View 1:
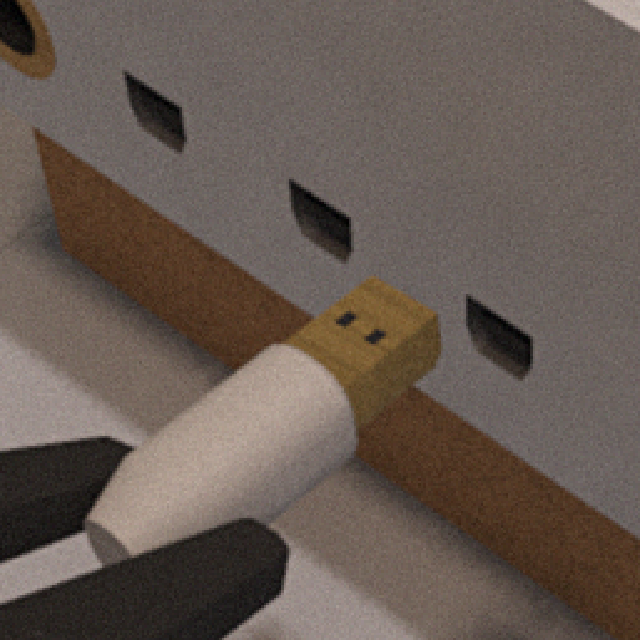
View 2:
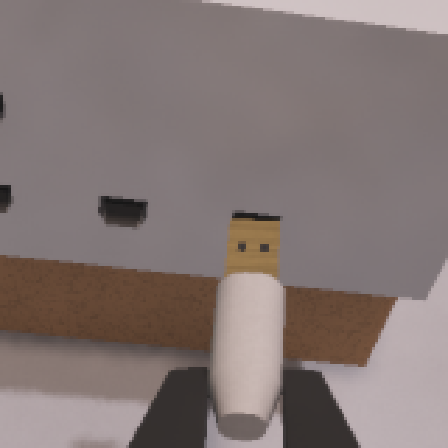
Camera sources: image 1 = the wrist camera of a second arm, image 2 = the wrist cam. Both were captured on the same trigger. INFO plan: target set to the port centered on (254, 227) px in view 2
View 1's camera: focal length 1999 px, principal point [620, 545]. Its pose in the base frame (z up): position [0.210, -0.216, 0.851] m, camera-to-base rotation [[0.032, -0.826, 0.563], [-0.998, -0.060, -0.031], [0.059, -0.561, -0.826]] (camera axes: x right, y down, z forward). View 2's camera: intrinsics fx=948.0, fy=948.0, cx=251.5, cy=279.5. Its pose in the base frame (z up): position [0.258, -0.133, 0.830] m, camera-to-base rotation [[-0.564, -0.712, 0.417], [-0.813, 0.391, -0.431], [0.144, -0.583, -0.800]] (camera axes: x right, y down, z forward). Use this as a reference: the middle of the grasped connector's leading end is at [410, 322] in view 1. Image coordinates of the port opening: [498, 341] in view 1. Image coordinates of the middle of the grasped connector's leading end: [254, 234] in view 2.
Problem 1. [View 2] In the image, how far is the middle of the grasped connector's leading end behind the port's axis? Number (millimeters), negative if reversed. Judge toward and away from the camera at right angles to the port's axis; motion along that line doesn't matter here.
-11.3

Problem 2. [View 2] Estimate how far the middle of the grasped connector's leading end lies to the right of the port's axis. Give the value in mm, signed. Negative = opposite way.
+0.1

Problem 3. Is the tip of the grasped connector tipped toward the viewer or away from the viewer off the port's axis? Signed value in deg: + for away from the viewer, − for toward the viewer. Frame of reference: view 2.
+1.6

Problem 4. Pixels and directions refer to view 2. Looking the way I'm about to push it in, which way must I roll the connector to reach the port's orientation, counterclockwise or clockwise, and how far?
Clockwise, 7.6°.

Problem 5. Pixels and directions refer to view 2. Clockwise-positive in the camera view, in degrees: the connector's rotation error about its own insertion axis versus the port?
-7.6°

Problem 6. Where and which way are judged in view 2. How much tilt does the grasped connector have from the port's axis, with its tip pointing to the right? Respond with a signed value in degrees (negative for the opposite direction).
+1.5
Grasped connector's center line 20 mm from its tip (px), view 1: [248, 452]
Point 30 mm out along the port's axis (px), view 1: [282, 536]
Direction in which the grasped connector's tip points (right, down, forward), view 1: [0.64, -0.60, 0.48]
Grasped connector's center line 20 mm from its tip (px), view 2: [247, 337]
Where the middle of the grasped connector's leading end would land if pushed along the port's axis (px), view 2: [256, 184]
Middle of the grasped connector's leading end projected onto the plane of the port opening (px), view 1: [488, 255]

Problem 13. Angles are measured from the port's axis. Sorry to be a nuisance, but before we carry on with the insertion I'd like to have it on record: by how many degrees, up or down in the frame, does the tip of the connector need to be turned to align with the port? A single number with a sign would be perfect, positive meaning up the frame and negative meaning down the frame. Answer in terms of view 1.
+2.1°

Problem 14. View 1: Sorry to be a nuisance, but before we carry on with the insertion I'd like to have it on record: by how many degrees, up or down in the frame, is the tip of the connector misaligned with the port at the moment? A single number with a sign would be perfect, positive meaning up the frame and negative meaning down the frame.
-2.1°

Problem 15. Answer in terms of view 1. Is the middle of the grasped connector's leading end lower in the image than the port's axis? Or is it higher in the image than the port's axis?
Higher
